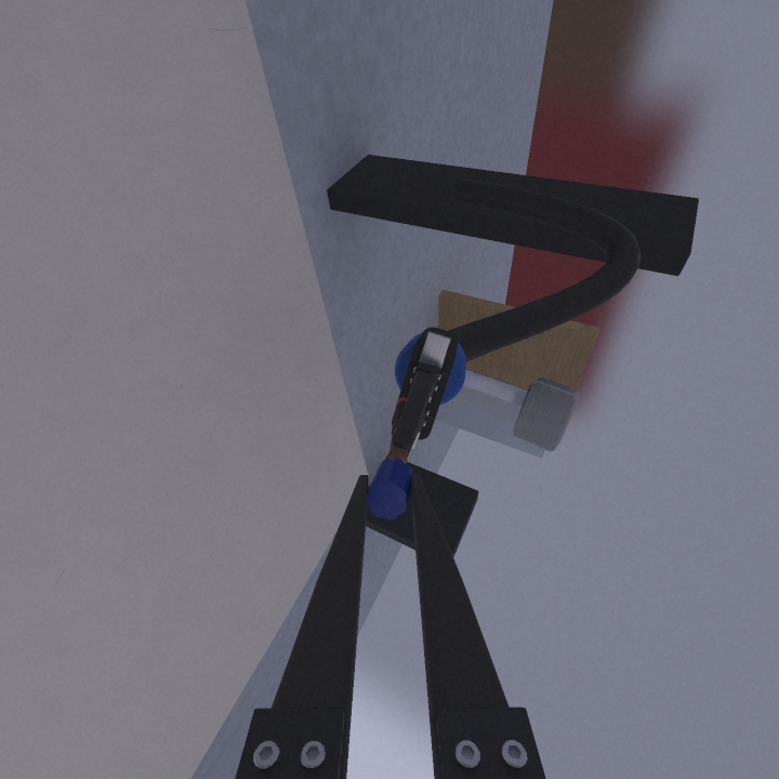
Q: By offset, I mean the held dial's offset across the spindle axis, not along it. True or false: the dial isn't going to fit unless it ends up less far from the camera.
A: False
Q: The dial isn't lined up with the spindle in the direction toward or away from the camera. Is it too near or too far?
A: Too near
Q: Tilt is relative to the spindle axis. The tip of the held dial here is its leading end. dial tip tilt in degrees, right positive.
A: 5
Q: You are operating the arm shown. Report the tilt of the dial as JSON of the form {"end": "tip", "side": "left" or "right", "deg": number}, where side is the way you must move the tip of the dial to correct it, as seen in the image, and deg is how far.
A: {"end": "tip", "side": "left", "deg": 5}
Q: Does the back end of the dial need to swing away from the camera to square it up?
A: Yes
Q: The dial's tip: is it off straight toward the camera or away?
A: Away, by 3°.
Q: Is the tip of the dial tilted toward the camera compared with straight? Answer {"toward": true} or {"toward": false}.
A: {"toward": false}
